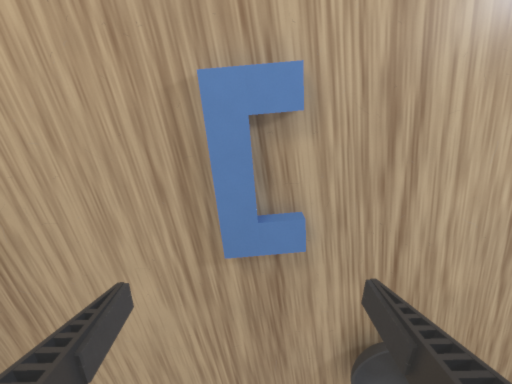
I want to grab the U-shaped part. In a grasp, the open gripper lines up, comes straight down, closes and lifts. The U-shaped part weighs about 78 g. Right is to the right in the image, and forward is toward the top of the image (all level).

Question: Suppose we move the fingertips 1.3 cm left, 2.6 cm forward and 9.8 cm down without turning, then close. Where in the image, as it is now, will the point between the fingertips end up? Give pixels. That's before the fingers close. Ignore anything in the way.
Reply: [231, 170]

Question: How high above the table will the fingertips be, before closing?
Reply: 0.4 cm

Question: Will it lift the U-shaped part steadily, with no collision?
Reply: Yes

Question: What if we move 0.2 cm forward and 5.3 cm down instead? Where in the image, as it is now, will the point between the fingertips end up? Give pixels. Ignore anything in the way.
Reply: [248, 227]

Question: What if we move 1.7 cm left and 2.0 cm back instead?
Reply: [210, 330]

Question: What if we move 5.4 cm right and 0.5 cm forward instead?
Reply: [382, 279]

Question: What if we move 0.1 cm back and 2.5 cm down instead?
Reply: [249, 258]
